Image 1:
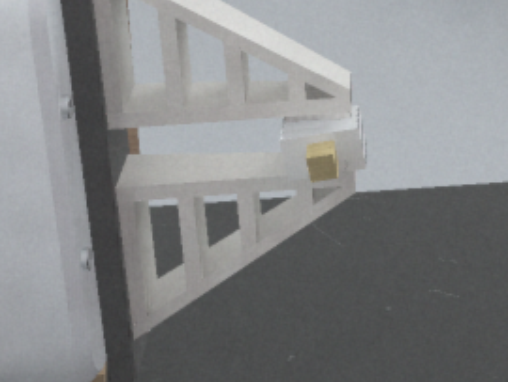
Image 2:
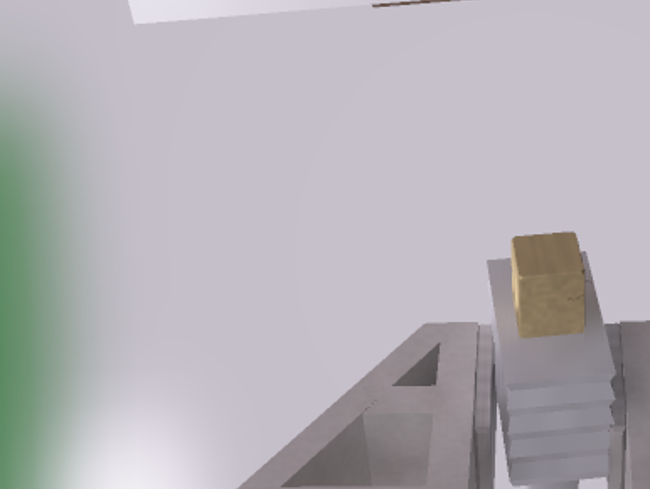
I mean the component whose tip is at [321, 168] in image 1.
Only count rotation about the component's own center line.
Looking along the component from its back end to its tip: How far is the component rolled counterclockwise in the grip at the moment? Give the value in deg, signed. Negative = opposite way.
-7.3
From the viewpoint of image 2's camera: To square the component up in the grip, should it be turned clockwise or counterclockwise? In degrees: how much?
clockwise, 7.3°
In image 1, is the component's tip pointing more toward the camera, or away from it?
toward
